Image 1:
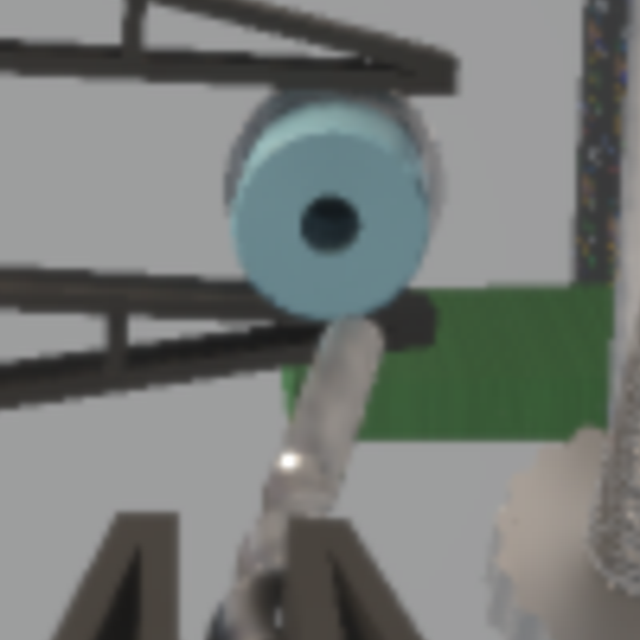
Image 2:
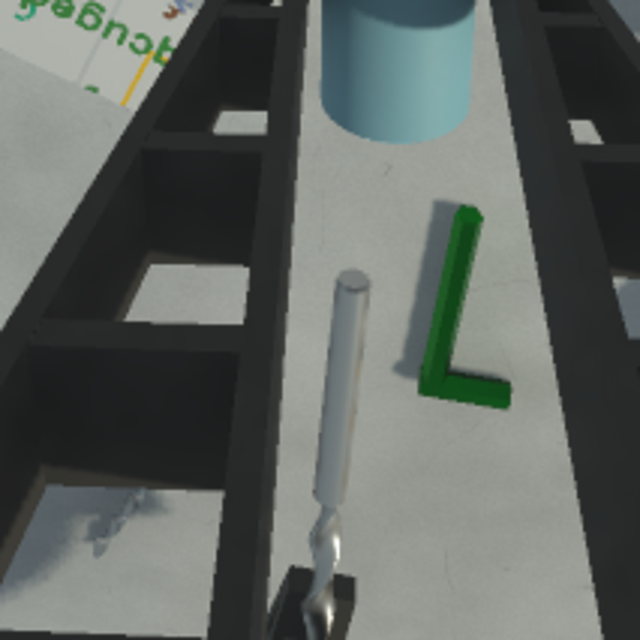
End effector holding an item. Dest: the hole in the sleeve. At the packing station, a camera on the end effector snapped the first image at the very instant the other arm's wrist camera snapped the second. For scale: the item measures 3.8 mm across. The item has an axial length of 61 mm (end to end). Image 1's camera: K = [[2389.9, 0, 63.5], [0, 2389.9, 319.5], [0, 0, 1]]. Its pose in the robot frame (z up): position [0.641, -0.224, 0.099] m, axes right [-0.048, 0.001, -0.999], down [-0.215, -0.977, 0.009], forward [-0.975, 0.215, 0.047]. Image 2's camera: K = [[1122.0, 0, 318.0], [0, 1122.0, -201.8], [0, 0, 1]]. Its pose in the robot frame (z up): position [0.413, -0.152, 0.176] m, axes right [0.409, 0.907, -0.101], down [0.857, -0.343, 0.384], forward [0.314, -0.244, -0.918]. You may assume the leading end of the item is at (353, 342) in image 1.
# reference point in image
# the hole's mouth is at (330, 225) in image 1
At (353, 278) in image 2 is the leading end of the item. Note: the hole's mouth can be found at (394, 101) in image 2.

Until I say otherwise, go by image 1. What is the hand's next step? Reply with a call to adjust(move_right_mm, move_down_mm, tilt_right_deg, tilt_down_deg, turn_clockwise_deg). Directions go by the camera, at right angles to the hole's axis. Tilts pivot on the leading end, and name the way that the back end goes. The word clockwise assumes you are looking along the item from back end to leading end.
adjust(-1.9, -3.5, 5, -4, 0)
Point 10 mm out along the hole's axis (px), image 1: (327, 250)
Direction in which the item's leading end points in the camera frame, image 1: [0.21, -0.27, 0.94]
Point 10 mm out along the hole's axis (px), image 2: (391, 190)
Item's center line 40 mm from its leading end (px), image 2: (319, 589)
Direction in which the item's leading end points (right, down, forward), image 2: [0.09, -0.97, -0.23]
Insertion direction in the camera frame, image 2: [0.01, -0.95, -0.31]
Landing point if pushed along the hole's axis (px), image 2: (358, 88)
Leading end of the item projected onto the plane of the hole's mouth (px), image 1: (355, 274)

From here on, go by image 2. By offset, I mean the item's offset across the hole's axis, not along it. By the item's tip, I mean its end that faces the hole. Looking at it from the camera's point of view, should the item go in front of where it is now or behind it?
front
